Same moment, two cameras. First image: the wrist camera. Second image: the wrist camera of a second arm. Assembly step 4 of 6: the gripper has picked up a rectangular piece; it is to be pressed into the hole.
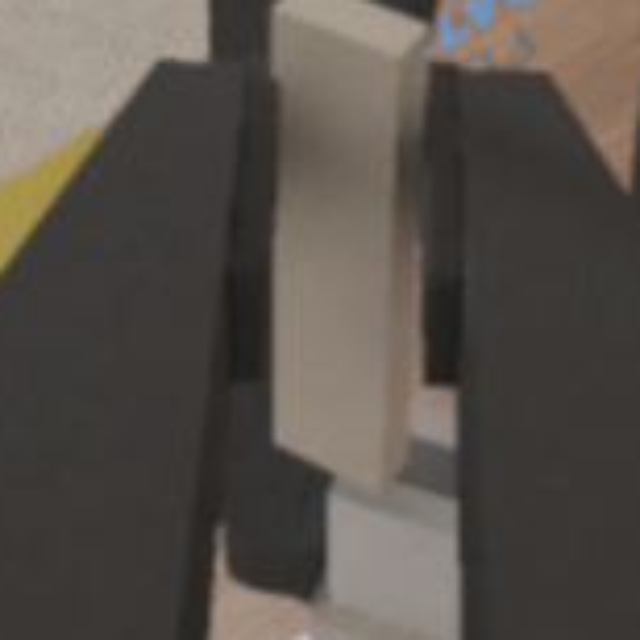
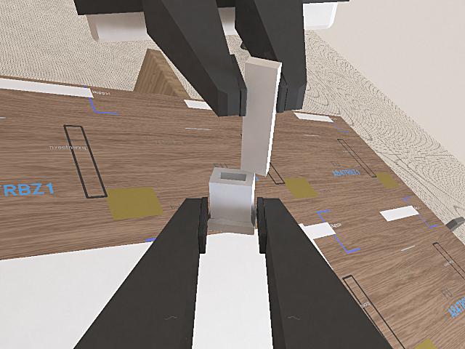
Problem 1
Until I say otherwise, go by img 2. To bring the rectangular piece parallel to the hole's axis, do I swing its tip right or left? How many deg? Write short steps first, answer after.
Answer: Tip at x=254, y=169
30 mm back along its center line: x=260, y=100
If it were straight, that would be at x=257, y=93
The difference has a component of 2.3 px right
At about 3.13 px/mm, that's 2.3 / 3.13 = 0.7 mm
Its rear end leans asin(0.7 / 30) = 1° that way, so its tip points left
Final answer: right, 1 degree
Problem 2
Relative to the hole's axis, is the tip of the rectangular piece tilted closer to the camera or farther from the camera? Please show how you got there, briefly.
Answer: If it were straight, the rectangular piece would be seen about 56° from end-on
It's seen about 46° from end-on
Its rear end leans 56 - 46 = 10° closer to the camera, so its tip points farther from the camera
Final answer: farther
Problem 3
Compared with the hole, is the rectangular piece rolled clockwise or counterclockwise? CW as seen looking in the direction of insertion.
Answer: clockwise
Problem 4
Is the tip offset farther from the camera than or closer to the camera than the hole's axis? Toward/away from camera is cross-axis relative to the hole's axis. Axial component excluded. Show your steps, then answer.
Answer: Img 2: tip at x=254, y=169, hole at x=232, y=176
Img 1: tip at x=340, y=452, hole at x=446, y=471
Let g be the gap along the axis, d the offset away from img 2's camera, and s the offset to the right in img 2
s ≈ 8.2 mm
In img 2 it looks 2.6 mm out along the axis: 0.82 g + 0.58 d - 0.02 s = 2.6
In img 1 it looks 0.8 mm out along the axis: 0.5 g - 0.86 d + 0.11 s = 0.8
Solving: g = 2.3 mm, d = 1.5 mm
Final answer: farther
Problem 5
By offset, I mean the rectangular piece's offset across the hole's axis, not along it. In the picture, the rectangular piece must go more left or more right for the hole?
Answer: More left
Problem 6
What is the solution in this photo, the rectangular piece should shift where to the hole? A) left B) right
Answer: A
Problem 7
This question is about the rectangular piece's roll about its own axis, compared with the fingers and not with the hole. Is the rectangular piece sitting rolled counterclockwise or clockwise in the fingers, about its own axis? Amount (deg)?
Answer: clockwise, 31 degrees
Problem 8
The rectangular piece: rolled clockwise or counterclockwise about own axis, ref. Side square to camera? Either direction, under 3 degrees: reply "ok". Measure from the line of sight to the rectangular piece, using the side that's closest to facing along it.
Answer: clockwise
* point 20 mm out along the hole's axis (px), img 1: x=456, y=326
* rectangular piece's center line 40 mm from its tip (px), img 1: x=350, y=50
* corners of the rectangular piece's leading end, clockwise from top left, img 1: x=301, y=409, x=407, y=462, x=380, y=497, x=273, y=442
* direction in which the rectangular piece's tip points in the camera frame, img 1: [-0.02, 0.84, 0.55]
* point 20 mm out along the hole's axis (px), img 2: x=232, y=128
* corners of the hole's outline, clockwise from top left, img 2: x=220, y=171, x=246, y=174, x=245, y=181, x=218, y=178
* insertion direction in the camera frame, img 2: [0.00, 0.82, 0.57]
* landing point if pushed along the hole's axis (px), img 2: x=254, y=174
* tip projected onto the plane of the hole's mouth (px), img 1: x=340, y=467
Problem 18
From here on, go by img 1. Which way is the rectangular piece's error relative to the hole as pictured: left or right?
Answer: Left
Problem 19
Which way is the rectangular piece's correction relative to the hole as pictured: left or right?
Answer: Right
